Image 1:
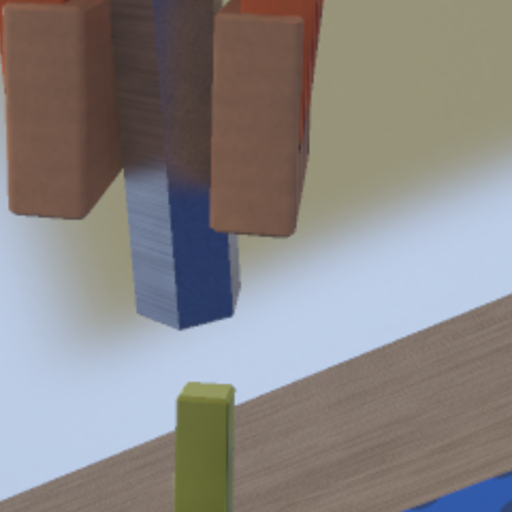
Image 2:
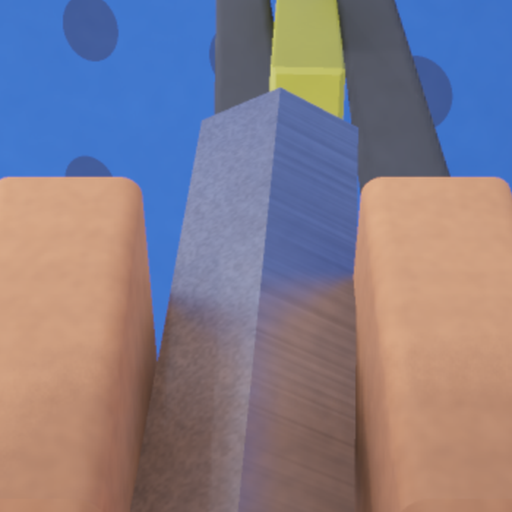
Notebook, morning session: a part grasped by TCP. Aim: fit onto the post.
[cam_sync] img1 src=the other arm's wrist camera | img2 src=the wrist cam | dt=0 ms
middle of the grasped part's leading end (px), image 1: (190,302)
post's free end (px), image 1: (206,389)
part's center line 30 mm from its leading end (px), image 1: (171,63)
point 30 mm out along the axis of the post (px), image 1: (211,140)
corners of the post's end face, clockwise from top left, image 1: (188,381), (231,384), (225,398), (180,395)
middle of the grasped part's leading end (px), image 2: (279,156)
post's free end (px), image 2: (306,104)
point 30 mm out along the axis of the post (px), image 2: (309,276)
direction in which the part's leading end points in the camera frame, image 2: [0.08, -0.69, 0.72]
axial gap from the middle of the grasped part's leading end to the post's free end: 10.4 mm
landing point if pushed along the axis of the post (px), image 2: (281,109)
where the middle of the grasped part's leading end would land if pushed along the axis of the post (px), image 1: (188,389)
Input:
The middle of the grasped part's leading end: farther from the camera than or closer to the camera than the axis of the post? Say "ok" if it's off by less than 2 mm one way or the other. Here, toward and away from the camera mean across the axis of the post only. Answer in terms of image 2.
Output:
ok
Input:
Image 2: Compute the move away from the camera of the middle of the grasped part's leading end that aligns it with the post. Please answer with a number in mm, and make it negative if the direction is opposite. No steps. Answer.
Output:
-0.4
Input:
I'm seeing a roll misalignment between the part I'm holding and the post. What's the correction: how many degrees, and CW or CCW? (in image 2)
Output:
30.5° CCW
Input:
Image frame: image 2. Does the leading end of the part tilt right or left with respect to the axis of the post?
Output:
right
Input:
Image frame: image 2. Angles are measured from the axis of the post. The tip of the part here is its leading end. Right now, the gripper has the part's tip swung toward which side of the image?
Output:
Right
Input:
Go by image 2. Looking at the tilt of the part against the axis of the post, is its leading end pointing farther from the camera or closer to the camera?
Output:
closer
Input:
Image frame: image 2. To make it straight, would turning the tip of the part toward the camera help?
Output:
No
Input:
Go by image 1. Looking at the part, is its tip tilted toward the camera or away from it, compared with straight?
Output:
away
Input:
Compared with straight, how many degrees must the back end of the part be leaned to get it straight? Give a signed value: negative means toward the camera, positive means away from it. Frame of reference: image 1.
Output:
+16.8°
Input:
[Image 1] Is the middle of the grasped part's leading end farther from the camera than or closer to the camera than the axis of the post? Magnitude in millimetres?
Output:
closer, 0.1 mm
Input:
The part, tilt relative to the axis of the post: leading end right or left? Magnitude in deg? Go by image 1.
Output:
right, 5.0°
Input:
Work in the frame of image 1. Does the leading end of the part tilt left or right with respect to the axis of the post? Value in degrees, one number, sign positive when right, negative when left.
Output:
5.0
